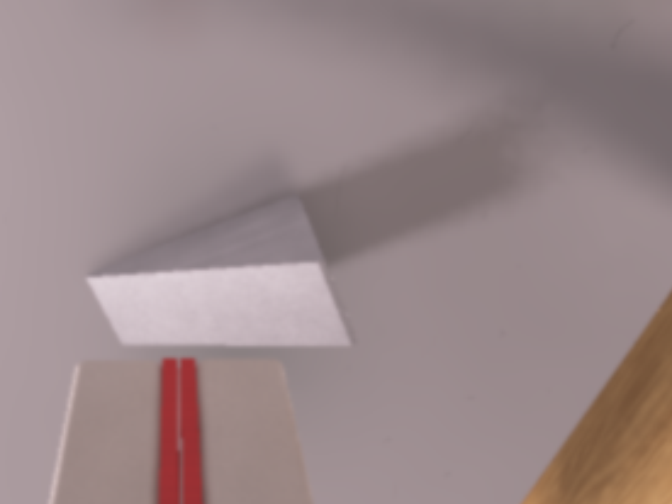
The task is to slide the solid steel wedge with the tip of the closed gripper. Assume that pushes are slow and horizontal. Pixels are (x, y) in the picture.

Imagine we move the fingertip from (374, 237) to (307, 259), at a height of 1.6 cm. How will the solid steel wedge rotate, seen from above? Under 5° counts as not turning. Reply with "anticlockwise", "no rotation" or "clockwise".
no rotation
